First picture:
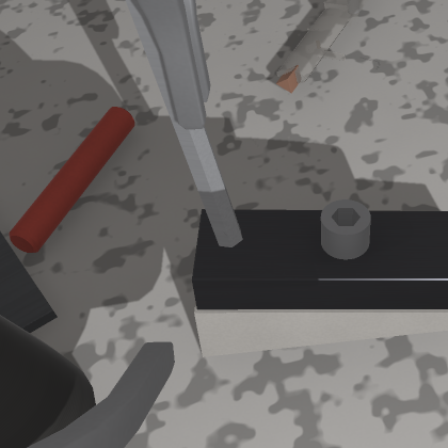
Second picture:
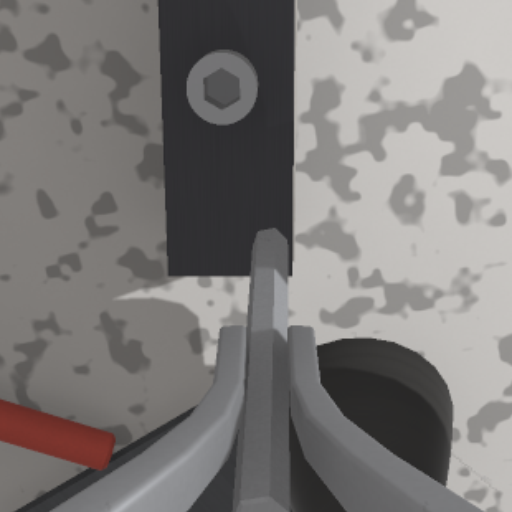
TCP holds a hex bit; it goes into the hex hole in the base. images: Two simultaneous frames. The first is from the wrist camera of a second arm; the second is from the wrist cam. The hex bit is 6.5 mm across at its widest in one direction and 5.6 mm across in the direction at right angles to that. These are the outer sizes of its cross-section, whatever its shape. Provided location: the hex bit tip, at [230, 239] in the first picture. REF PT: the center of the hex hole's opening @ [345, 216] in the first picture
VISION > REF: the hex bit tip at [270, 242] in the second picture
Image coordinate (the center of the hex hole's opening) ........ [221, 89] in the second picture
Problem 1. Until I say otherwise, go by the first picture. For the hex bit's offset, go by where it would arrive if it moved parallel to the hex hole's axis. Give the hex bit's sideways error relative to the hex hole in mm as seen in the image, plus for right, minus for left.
-28 mm
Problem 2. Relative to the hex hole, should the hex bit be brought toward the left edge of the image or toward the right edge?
It should be brought toward the right edge.
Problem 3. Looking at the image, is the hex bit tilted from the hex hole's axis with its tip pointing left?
no
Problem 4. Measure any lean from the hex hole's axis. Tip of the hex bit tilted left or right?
Right
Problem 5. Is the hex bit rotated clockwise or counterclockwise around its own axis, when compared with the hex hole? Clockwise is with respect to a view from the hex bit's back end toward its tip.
clockwise
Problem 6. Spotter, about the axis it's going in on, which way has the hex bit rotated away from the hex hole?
Clockwise
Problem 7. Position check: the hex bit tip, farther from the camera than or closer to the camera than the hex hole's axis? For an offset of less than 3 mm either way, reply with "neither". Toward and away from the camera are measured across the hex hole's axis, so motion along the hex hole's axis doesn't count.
closer
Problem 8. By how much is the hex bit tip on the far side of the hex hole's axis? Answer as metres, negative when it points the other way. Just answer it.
-0.007
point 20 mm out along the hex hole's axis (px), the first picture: [347, 154]
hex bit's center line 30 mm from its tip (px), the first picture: [194, 140]
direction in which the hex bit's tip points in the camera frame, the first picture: [0.09, 0.65, 0.76]
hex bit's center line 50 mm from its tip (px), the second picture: [264, 405]
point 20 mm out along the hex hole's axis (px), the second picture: [214, 102]
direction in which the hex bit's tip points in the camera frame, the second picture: [0.02, -0.45, 0.89]
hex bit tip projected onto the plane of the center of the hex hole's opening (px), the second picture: [270, 241]
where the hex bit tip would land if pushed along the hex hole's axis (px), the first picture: [230, 240]
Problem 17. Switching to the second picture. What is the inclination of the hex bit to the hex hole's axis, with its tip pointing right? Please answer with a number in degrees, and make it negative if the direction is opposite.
0.6
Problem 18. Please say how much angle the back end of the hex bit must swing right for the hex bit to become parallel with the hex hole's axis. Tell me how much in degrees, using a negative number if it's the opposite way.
0.6
